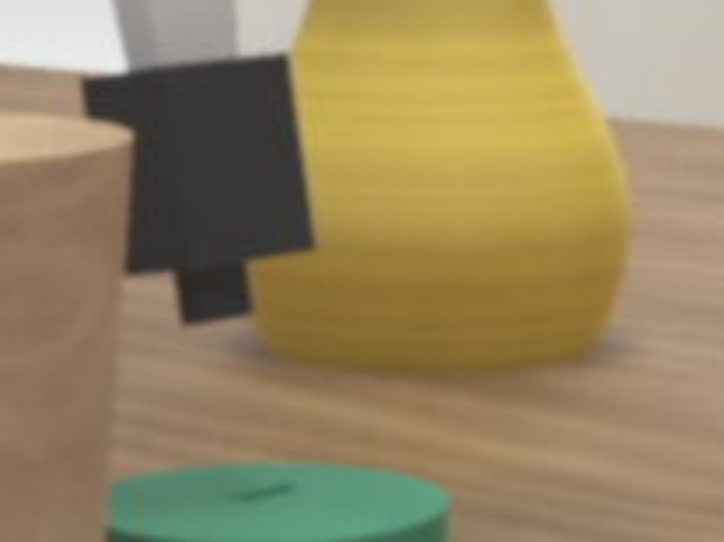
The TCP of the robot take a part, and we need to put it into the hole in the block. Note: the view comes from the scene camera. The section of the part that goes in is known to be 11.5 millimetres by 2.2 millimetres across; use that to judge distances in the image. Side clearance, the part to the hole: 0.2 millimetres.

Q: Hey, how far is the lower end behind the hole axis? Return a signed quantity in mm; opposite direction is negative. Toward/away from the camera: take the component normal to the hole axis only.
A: 5.7

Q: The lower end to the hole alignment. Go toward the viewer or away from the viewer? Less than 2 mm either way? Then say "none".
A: toward

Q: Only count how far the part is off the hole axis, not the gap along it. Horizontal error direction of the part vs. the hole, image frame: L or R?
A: L

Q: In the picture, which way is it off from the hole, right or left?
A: left

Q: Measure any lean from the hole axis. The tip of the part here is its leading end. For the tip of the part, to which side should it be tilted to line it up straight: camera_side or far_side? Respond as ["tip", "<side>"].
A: ["tip", "far_side"]

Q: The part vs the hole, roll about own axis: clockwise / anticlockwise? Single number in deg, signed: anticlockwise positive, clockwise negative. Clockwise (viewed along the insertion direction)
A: -5

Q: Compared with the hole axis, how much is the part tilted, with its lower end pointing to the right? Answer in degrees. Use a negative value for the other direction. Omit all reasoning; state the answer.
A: 7
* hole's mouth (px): [263, 492]
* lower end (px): [222, 320]
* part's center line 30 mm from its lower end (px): [185, 76]
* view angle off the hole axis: 77°
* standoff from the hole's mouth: 20.8 mm
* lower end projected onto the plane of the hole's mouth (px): [226, 483]
